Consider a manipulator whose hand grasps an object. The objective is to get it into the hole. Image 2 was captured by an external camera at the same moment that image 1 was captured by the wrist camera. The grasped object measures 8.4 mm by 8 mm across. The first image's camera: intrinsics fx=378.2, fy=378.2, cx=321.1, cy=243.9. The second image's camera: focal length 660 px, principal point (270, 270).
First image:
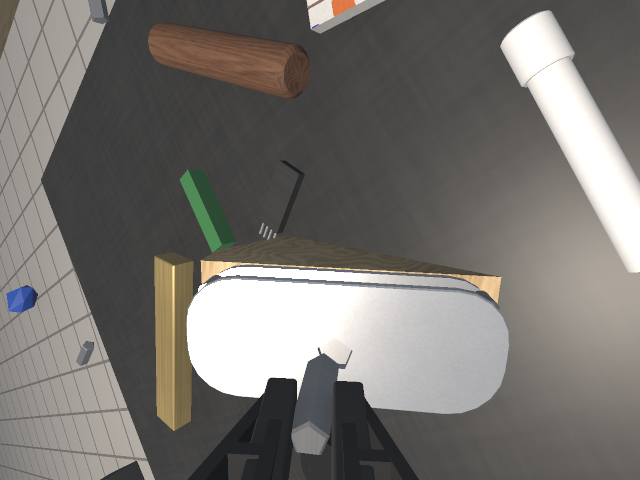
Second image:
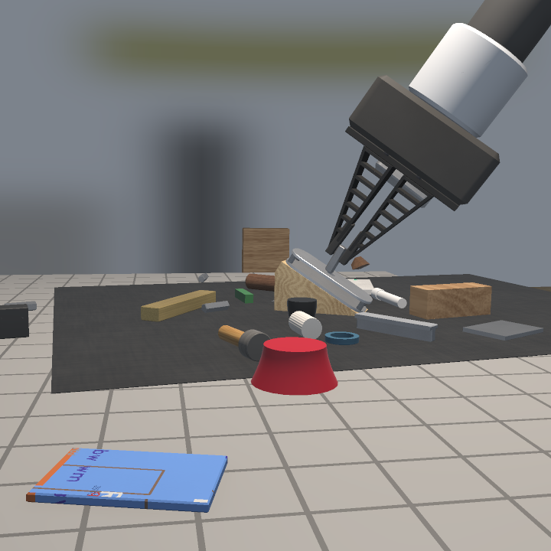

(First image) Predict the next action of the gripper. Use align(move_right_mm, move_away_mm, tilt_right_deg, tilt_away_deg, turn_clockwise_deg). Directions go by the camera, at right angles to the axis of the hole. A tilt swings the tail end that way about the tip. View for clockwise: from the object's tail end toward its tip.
align(2.5, -3.1, 1, -3, 0)
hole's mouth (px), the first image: (334, 354)
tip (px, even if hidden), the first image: (323, 366)
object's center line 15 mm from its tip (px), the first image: (316, 403)
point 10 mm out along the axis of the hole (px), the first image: (332, 375)
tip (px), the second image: (328, 270)
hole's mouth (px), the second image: (330, 273)
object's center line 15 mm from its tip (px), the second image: (336, 257)
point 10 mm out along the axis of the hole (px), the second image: (336, 264)
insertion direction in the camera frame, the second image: [-0.51, 0.82, 0.26]
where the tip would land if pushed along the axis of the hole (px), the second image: (327, 272)
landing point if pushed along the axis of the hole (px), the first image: (324, 363)
